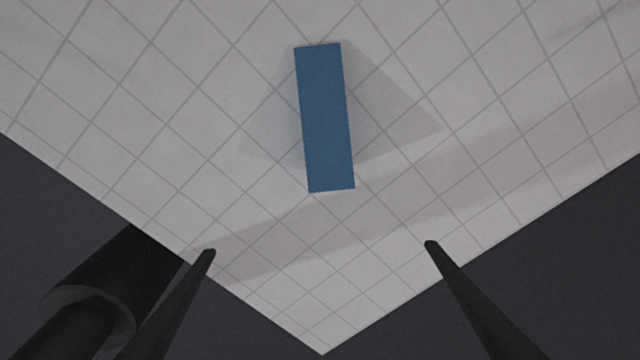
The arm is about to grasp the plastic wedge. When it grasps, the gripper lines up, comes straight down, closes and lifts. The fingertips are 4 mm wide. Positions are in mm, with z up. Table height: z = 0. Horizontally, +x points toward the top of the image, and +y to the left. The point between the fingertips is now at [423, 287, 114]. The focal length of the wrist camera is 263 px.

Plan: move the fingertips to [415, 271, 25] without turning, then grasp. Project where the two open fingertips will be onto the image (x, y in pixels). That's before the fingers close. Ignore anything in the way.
[279, 185] and [399, 180]

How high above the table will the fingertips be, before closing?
25 mm

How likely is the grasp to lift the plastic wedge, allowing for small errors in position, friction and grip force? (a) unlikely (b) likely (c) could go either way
a
